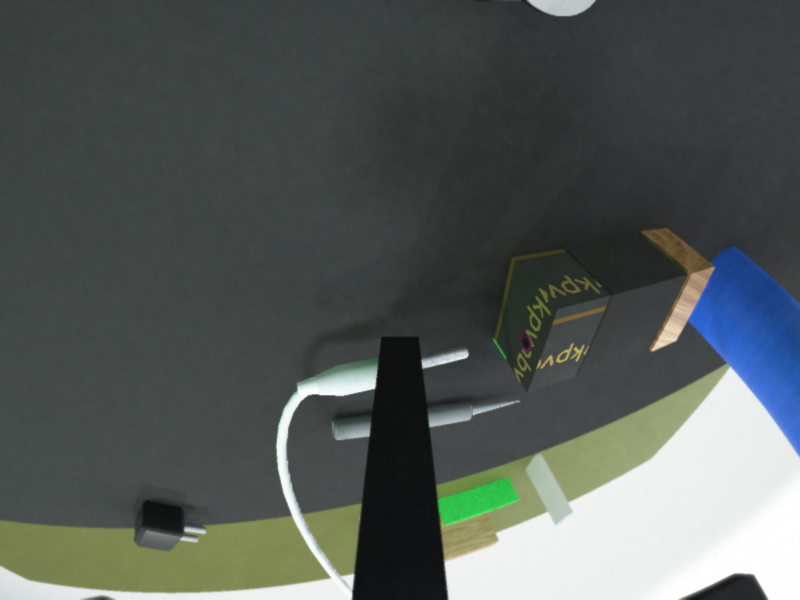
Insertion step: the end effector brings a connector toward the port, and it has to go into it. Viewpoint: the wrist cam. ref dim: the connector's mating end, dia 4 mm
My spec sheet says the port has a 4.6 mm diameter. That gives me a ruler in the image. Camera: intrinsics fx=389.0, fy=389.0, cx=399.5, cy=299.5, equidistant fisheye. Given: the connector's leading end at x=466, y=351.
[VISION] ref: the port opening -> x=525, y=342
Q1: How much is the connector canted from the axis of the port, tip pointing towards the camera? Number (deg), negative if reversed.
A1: 0.0

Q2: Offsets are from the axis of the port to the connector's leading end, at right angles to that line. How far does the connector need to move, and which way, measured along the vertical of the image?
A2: 2.1 mm toward the bottom

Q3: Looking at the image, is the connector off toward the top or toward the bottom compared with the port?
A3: It's off toward the top of the image.
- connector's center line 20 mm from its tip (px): x=408, y=365
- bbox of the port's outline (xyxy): [522, 335, 529, 349]
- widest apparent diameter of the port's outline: 14 px
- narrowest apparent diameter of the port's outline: 7 px
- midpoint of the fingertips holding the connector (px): x=399, y=356
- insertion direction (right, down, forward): [0.96, -0.18, 0.22]
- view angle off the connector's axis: 69.2°
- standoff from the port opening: 21.3 mm
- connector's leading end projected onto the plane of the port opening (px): x=522, y=337
